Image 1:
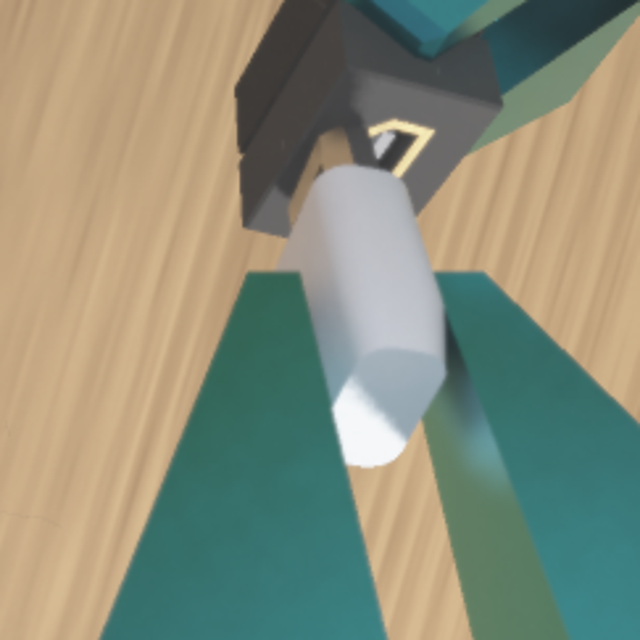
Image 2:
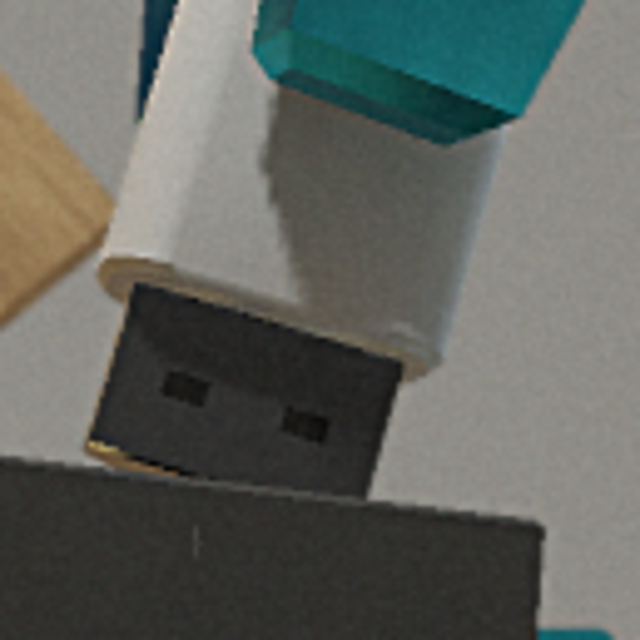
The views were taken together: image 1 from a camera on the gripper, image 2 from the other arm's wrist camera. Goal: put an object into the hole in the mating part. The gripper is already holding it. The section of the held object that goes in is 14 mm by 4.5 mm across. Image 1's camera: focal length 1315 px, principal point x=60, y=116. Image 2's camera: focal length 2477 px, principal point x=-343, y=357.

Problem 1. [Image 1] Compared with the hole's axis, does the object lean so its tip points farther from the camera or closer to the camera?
farther
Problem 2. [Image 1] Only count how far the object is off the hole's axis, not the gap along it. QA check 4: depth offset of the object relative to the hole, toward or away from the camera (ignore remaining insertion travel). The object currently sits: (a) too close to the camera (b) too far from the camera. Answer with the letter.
a
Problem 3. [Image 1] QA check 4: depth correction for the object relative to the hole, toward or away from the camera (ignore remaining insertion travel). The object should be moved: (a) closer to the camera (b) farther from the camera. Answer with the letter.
b
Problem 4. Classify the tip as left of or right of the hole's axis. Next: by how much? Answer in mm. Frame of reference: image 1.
left, 4 mm
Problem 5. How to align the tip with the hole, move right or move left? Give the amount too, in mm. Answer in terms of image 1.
right, 4 mm
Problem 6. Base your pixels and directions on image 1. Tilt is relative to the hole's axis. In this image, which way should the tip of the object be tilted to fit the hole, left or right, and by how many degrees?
Right, 5 degrees
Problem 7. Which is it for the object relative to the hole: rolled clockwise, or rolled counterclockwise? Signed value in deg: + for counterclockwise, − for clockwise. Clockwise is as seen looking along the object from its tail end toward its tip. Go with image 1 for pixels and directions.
4
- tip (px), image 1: x=323, y=175
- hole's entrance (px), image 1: x=366, y=173
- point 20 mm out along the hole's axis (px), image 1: x=389, y=332
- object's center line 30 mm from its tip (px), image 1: x=376, y=397
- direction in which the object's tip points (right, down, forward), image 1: [0.01, -0.59, 0.80]
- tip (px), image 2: x=214, y=493
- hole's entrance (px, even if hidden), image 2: x=225, y=511
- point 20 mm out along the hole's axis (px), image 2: x=264, y=120
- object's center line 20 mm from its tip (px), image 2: x=320, y=132
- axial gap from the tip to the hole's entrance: 2 mm
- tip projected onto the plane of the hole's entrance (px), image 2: x=211, y=525
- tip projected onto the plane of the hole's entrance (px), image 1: x=321, y=164
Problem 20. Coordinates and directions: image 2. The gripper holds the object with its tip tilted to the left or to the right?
The tip is tilted to the left.
